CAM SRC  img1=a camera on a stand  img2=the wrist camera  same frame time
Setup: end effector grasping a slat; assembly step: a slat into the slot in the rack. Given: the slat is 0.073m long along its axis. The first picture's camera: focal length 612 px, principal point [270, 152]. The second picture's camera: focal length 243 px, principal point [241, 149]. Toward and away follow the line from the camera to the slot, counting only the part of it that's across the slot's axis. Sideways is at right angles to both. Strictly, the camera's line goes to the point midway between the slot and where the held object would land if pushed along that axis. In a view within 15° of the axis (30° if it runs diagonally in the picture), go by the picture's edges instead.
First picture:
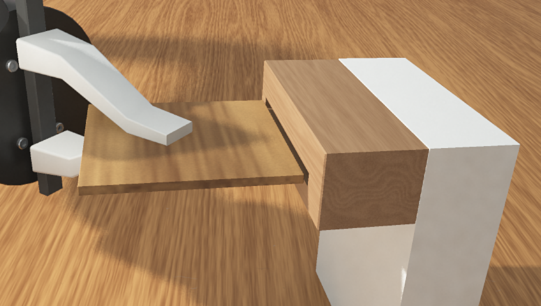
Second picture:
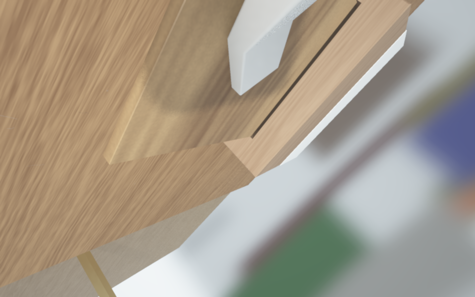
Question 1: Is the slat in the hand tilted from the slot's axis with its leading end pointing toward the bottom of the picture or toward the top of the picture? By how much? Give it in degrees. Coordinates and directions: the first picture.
0.0°
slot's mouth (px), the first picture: [284, 136]
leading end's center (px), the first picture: [280, 136]
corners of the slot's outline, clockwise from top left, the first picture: [265, 97], [309, 173], [307, 186], [265, 108]
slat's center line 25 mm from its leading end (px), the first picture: [216, 139]
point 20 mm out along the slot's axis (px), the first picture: [233, 138]
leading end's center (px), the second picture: [293, 77]
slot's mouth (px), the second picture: [294, 77]
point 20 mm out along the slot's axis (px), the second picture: [277, 71]
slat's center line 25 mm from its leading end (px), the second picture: [270, 69]
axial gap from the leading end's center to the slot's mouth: 1.3 mm
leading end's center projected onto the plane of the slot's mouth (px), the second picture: [294, 77]
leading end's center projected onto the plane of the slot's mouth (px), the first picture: [284, 136]
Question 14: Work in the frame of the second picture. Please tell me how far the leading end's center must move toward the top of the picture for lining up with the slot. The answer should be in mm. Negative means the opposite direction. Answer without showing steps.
0.0
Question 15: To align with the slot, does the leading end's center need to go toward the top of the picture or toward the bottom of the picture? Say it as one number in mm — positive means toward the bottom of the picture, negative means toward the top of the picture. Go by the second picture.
0.0
